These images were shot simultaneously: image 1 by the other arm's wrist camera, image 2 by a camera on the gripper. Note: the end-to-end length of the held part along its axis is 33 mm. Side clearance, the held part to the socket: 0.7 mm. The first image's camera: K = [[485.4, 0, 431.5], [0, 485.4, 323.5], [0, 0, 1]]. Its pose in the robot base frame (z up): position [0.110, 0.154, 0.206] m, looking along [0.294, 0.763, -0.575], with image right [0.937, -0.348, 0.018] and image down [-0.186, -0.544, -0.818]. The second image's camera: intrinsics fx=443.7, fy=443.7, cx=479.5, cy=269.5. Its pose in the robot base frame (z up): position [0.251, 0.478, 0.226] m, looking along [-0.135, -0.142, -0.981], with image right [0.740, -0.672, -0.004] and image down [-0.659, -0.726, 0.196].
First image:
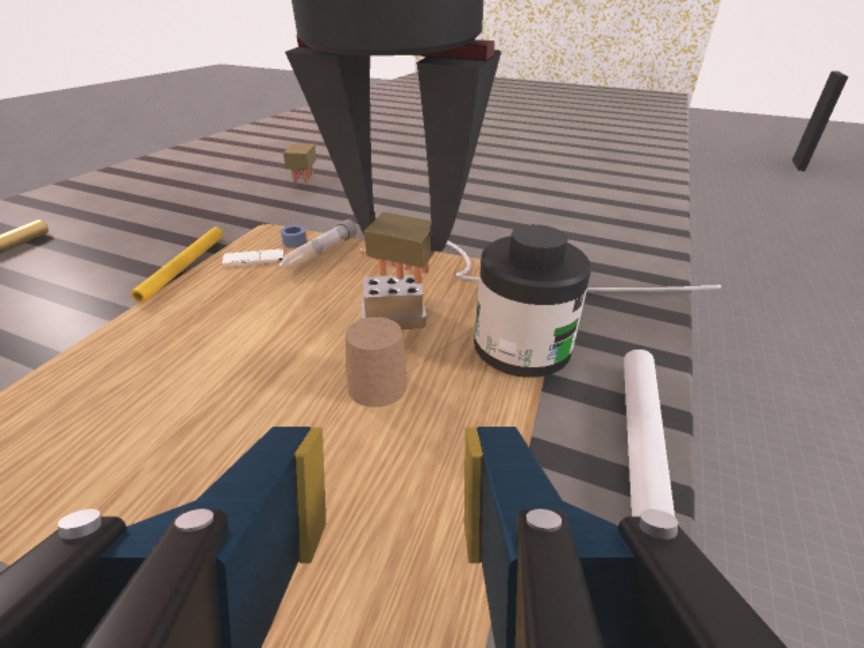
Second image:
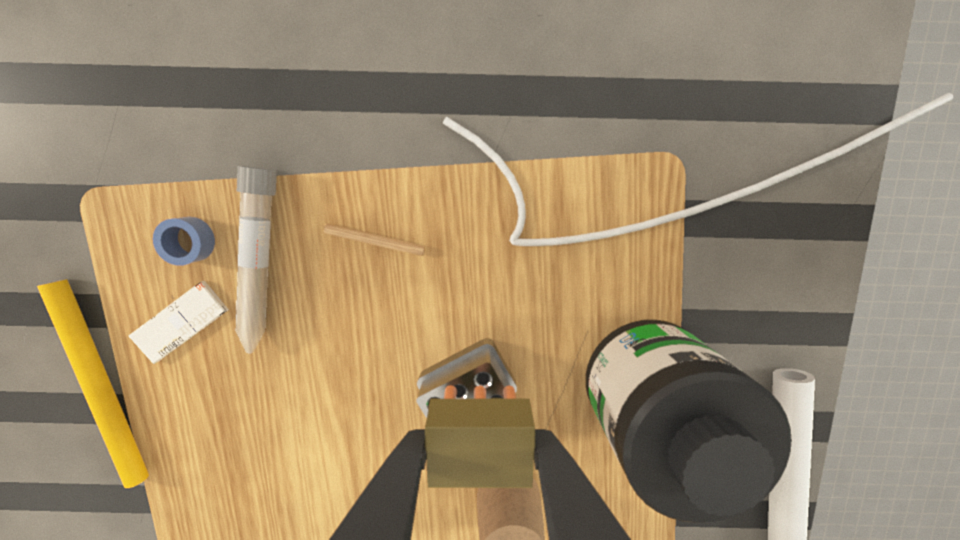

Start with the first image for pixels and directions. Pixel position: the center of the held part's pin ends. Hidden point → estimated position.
(404, 272)
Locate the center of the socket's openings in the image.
(392, 285)
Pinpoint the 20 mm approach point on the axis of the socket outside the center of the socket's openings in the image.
(391, 257)
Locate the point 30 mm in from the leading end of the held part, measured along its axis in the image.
(401, 230)
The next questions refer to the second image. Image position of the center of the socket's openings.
(465, 403)
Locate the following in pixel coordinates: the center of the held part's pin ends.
(479, 403)
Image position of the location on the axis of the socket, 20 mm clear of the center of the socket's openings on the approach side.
(463, 428)
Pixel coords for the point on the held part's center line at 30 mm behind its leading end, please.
(479, 453)
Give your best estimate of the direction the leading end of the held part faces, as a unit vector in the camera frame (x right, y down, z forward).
[0.00, -0.29, 0.96]
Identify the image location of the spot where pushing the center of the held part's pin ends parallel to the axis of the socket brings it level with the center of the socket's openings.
(480, 393)
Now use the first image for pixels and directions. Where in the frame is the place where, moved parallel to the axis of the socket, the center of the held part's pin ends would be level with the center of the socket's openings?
(404, 284)
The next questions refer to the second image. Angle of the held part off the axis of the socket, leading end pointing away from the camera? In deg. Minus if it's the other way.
-5.6
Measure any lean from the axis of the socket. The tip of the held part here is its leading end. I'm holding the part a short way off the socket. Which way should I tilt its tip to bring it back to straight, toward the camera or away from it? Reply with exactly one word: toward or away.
away
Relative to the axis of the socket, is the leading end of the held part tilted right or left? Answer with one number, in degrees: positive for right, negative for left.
-0.5
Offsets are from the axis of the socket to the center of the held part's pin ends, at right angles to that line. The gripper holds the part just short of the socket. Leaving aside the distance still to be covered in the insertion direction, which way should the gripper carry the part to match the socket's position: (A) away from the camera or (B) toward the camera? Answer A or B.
A
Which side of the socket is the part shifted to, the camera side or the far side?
The camera side, 4.9 mm.
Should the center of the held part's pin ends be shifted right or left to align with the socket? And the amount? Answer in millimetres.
Left, 6.1 mm
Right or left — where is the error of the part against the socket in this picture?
Right
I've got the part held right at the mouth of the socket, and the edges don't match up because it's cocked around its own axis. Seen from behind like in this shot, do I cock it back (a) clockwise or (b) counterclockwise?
b
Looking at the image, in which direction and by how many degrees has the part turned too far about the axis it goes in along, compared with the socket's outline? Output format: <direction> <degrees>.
clockwise 28.9
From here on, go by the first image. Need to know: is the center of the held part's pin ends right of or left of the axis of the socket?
Right
